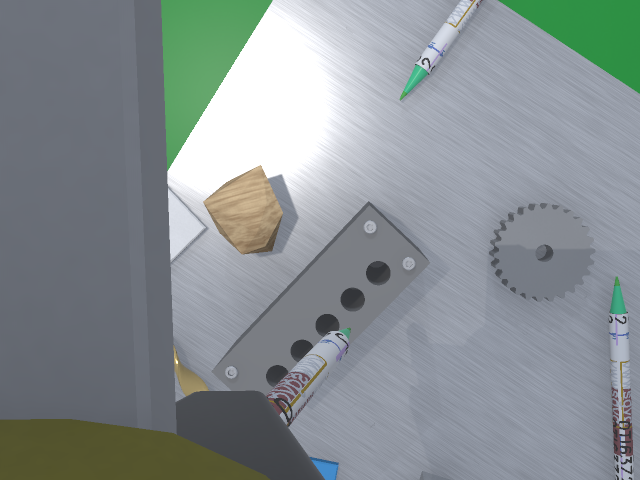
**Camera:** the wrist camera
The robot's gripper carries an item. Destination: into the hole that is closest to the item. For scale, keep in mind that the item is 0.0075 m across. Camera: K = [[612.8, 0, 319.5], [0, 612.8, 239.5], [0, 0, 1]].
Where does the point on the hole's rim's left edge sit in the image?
x=340, y=299
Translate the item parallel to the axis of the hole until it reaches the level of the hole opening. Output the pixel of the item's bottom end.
x=352, y=299
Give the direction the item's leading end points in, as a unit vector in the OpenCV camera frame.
[0.29, -0.13, 0.95]
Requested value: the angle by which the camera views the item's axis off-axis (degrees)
21.2
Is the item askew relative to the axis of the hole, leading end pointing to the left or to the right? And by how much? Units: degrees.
12.4° right
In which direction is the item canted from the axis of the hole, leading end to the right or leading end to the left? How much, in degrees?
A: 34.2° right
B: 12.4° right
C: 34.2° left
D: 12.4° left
B
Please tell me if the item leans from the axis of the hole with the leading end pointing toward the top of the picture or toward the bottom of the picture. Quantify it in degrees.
2.4° up
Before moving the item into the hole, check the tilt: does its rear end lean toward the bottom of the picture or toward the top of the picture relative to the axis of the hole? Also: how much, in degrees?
2.4° down
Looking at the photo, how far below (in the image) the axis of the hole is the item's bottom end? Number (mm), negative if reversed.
0.0
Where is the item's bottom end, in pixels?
x=349, y=328
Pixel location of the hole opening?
x=352, y=299
